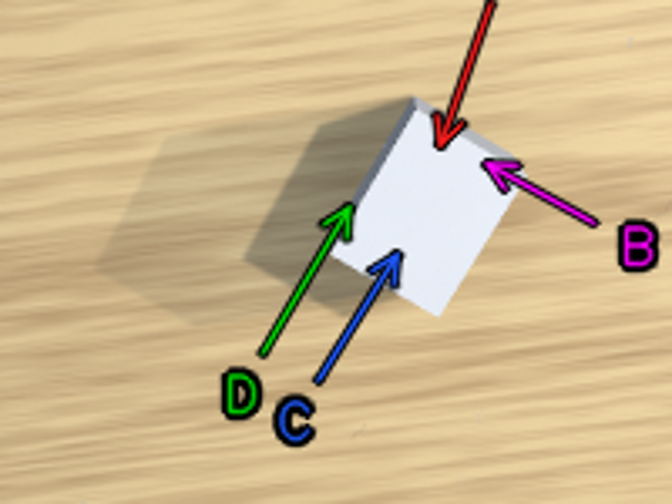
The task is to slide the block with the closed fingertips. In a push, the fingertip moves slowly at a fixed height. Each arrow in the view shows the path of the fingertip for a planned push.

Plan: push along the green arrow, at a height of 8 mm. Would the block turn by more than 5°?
Yes
